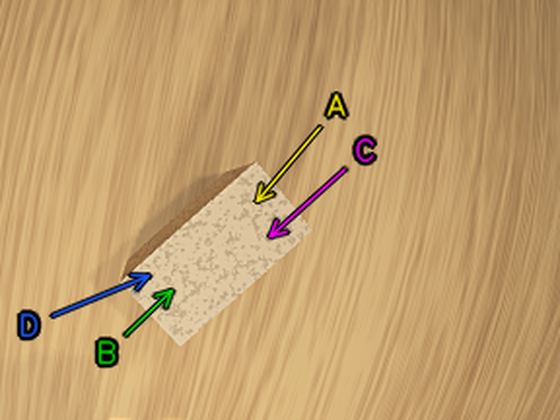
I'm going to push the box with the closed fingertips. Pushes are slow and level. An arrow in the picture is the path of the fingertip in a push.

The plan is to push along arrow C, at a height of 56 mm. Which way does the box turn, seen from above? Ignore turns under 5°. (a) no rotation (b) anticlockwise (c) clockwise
c
